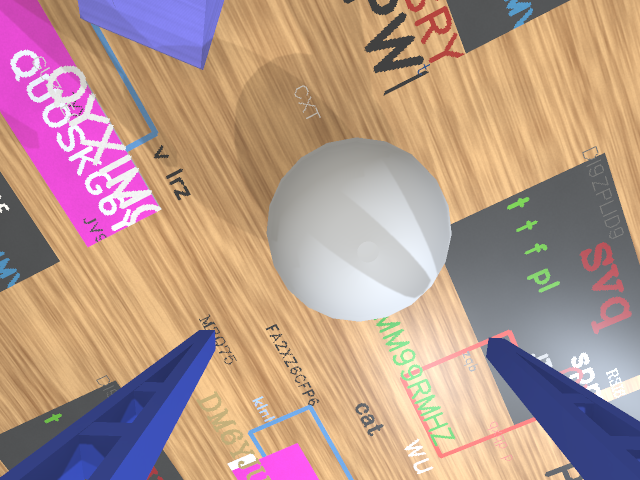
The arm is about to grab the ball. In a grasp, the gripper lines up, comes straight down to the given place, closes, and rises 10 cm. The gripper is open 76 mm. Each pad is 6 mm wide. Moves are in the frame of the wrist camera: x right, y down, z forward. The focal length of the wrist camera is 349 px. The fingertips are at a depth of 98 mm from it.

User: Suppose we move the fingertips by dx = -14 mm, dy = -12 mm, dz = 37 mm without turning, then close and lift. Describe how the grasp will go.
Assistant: A finger hits the ball on the way in.
